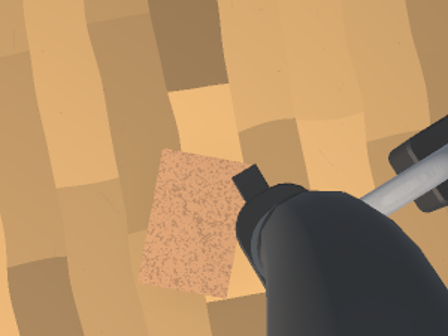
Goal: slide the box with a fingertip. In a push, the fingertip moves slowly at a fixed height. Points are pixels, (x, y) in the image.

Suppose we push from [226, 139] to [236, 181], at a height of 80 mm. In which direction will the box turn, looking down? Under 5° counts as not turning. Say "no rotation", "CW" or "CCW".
CW
